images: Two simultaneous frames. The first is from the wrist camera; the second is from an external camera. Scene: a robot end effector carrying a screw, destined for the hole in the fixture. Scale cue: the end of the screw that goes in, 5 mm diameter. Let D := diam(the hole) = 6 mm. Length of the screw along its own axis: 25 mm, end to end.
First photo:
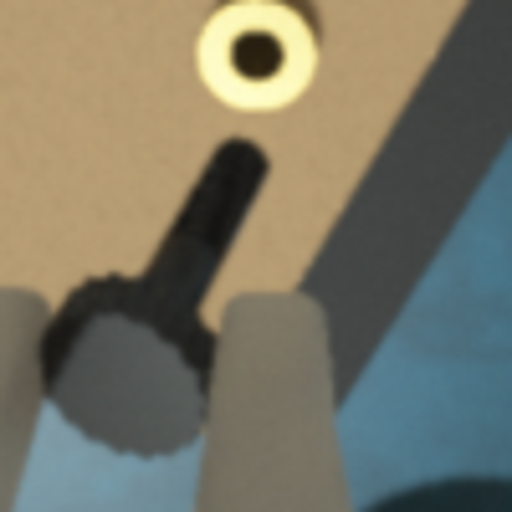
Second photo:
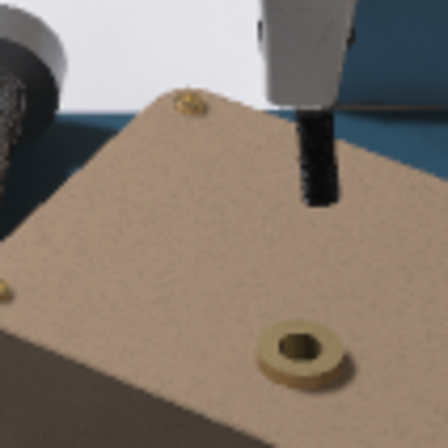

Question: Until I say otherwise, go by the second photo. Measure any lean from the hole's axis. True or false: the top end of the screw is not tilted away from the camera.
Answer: False
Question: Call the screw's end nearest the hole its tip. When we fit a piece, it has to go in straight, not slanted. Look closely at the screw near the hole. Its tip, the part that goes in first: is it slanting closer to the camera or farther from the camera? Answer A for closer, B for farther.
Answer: A
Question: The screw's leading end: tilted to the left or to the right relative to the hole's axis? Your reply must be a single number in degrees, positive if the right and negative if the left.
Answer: 10
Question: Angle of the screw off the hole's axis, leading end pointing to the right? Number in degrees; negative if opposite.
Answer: 10
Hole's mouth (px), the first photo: (256, 55)
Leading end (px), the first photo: (242, 160)
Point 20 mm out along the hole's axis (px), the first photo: (245, 144)
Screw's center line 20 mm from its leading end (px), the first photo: (146, 335)
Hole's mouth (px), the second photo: (300, 347)
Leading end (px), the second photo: (321, 200)
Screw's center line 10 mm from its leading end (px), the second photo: (315, 127)
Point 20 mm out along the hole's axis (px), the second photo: (312, 227)
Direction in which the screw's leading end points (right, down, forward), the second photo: [0.13, 0.91, 0.40]
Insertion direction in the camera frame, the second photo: [-0.01, 0.76, 0.64]
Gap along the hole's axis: 24.5 mm
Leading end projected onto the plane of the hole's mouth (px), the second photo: (306, 348)
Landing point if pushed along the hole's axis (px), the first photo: (257, 48)
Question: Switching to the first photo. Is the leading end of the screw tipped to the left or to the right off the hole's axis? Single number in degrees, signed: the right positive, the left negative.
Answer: 14
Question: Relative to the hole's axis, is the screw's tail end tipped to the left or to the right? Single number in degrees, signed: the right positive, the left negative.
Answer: -14
